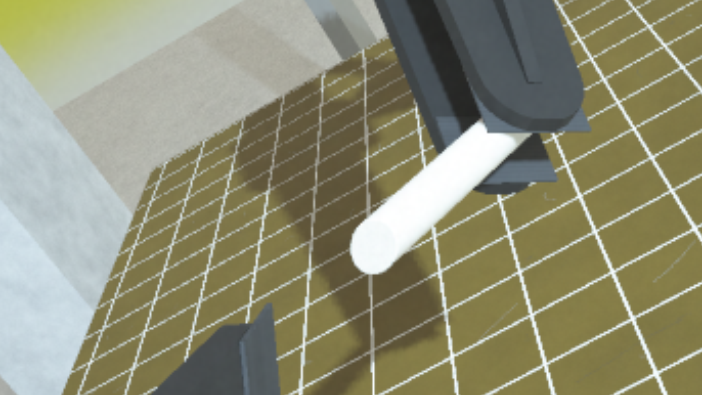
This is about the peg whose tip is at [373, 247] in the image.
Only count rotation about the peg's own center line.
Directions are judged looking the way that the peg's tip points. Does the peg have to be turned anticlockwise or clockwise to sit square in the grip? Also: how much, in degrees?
4.6° clockwise
